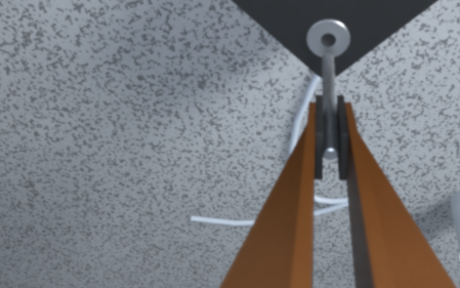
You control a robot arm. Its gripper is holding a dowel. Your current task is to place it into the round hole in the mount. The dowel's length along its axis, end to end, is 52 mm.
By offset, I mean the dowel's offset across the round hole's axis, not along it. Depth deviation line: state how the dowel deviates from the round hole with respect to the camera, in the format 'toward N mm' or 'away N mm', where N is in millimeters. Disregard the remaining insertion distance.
away 6 mm

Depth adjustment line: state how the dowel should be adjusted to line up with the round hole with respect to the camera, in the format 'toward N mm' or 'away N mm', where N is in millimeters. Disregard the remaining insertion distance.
toward 6 mm

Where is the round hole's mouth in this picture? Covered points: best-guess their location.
(328, 40)

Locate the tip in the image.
(327, 58)

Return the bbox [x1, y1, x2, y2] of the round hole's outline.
[320, 33, 335, 46]

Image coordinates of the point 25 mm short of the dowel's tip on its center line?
(328, 97)

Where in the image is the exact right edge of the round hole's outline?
(335, 39)

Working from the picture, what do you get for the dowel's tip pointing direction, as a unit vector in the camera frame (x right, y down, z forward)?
[0.02, -0.66, 0.76]

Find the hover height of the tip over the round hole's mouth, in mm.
2

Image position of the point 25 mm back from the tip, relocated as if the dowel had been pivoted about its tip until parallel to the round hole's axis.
(328, 97)

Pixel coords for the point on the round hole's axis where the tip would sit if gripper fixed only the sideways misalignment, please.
(328, 43)

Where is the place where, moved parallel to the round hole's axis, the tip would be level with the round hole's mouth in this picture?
(327, 54)

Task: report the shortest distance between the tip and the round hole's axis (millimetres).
7
